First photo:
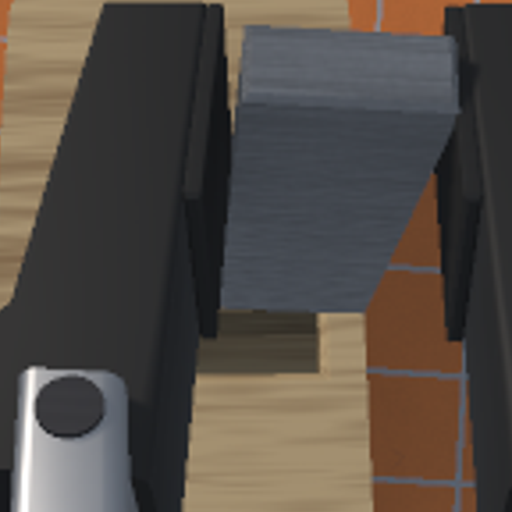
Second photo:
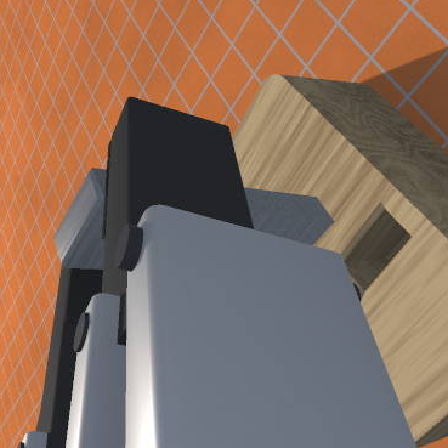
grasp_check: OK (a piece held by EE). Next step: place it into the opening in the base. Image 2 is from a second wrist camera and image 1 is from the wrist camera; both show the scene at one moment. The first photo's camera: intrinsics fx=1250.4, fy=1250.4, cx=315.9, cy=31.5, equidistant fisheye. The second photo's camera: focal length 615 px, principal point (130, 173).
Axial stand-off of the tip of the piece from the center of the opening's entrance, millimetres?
26.6 mm
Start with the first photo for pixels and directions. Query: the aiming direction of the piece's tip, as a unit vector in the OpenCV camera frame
[-0.11, 0.50, 0.86]
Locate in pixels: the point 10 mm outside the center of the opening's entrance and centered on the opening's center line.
(247, 326)
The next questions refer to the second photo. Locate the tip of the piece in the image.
(303, 237)
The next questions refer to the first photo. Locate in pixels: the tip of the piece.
(291, 284)
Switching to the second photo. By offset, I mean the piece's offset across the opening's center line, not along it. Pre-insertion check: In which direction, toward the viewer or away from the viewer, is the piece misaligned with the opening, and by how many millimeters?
Toward the viewer, 3.5 mm
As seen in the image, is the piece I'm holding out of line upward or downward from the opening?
upward
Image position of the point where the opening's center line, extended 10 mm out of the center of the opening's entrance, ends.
(344, 254)
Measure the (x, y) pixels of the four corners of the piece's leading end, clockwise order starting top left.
(318, 201), (332, 221), (288, 271), (275, 250)
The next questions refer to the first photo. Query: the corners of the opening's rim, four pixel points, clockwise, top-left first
(179, 309), (318, 306), (321, 371), (179, 374)
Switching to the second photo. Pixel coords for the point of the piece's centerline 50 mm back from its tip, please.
(103, 221)
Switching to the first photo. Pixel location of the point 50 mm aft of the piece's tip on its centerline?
(343, 97)
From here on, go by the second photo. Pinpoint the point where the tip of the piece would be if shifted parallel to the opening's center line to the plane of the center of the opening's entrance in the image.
(380, 229)
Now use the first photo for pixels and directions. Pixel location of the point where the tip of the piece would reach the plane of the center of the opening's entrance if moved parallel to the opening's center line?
(290, 328)
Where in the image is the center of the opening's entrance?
(249, 340)
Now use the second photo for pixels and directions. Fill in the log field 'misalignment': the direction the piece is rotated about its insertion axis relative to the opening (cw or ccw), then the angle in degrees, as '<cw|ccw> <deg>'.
cw 3
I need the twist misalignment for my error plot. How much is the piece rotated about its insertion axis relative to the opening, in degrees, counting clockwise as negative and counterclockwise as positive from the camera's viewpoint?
-3°
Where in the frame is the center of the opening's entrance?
(371, 251)
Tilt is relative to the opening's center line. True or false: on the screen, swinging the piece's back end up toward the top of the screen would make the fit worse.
True
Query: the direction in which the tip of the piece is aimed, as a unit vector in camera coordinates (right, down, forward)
[0.85, 0.11, 0.52]
